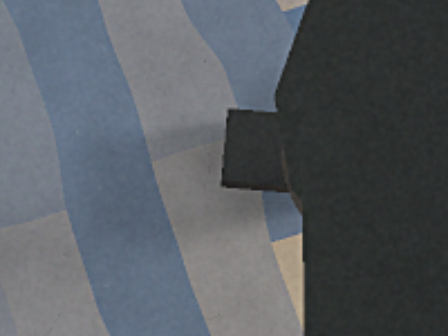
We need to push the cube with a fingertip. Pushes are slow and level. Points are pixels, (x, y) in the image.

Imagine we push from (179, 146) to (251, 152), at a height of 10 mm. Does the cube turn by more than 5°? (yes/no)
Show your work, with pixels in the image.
In the image, it goes mostly right.
The center of mass is at (259, 152).
The push's line passes through the center of mass.
Pushing right, through the center of mass, slides it with almost no turn.
Answer: no
